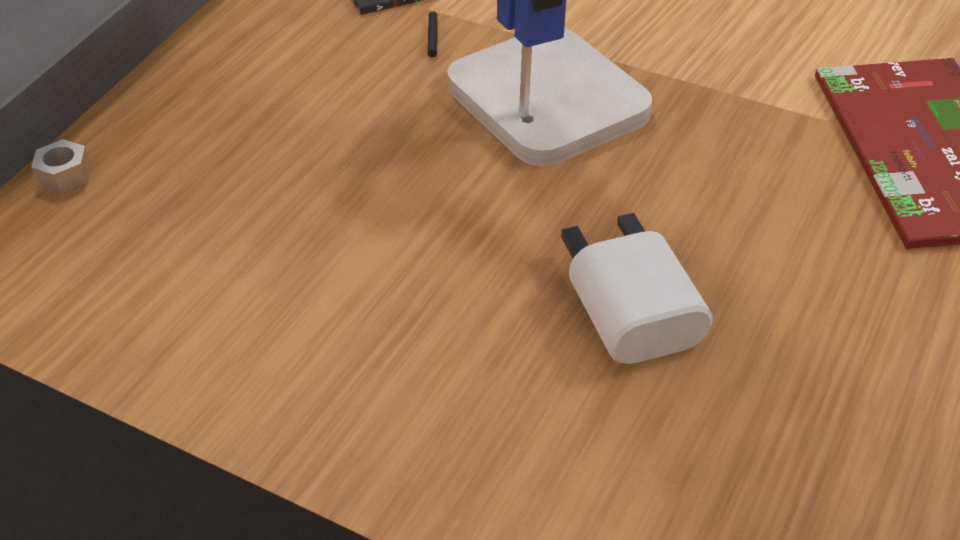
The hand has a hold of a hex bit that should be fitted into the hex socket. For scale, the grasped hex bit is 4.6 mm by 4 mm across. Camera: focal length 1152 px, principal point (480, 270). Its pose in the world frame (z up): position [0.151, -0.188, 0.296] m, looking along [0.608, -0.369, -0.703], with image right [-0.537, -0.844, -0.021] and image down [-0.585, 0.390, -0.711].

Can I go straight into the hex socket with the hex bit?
No. Tilt the hex bit's back end 4 degrees toward the viewer, pivoting on its tip. Turn it 5 degrees anticlockwise, as seen from its back end. Shift the hex bit 1.6 mm to the right and 2.2 mm toward the viewer. Then slide it straight in.
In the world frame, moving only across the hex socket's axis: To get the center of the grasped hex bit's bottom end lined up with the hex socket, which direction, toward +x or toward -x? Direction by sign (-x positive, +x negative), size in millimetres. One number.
2.7
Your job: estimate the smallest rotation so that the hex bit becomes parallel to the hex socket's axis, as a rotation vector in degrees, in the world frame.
[-4, -2, 0]
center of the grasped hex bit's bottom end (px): (523, 114)
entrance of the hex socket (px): (527, 118)
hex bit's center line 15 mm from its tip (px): (525, 83)
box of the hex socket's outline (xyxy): [521, 115, 533, 122]
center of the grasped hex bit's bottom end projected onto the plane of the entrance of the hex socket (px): (523, 115)
